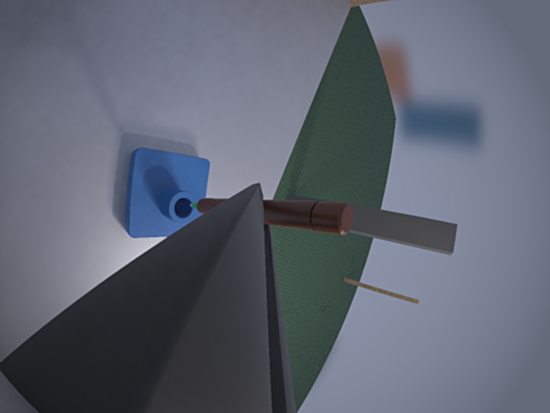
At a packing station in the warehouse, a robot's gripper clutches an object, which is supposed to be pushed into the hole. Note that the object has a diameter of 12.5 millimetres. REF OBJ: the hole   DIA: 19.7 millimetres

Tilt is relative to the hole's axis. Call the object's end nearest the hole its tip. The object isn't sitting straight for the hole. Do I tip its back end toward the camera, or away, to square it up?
Away
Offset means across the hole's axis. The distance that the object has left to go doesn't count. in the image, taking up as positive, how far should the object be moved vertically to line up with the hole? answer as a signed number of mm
-4.2 mm
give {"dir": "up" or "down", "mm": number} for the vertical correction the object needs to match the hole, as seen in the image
{"dir": "down", "mm": 4.2}
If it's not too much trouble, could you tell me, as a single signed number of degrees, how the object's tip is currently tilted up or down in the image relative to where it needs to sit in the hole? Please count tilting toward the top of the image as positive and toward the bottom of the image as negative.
-4.5°
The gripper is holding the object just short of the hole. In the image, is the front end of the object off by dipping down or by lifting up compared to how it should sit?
down
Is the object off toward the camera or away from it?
toward
